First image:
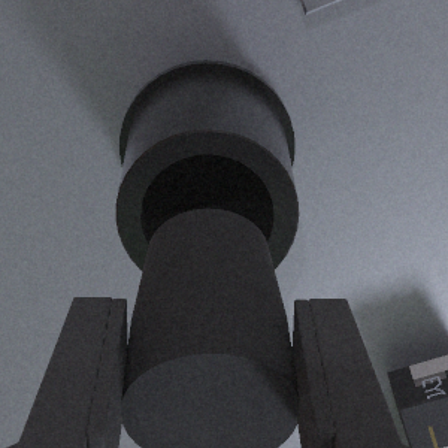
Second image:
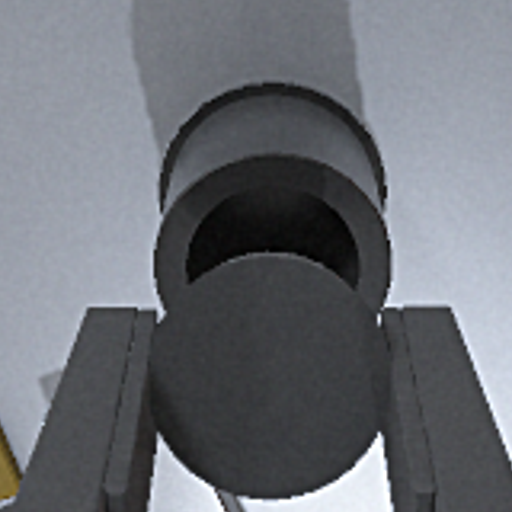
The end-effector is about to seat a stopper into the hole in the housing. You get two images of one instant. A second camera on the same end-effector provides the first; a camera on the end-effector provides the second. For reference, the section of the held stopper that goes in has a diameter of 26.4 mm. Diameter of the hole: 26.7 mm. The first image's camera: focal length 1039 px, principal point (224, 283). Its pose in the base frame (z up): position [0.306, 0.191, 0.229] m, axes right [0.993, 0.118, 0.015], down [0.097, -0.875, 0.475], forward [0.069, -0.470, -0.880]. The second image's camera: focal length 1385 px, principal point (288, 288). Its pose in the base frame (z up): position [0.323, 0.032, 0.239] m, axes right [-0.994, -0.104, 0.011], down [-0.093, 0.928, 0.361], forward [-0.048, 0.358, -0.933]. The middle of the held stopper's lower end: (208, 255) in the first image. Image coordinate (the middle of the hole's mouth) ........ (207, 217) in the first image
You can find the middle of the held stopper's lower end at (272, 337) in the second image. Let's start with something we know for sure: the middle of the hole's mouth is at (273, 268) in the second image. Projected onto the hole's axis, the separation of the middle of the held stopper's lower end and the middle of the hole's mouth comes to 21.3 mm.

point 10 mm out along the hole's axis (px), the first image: (207, 239)
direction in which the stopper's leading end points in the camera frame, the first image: [-0.02, -0.70, 0.72]
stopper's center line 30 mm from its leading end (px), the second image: (269, 370)
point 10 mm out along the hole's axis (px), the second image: (273, 292)
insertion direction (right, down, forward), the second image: [-0.01, -0.36, 0.93]
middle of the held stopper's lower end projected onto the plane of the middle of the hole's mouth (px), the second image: (272, 282)
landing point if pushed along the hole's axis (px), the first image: (208, 206)
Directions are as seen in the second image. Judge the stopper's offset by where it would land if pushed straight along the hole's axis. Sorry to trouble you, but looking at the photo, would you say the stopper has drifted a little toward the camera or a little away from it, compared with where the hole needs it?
away
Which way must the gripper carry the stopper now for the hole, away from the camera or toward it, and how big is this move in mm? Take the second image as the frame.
Toward the camera, 2.3 mm.
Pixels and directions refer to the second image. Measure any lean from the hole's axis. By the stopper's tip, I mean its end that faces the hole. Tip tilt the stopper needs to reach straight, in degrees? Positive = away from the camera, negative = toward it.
-16°
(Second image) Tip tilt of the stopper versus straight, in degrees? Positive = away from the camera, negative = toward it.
+16°
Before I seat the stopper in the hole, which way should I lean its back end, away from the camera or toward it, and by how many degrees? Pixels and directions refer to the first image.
Toward the camera, by 16 degrees.
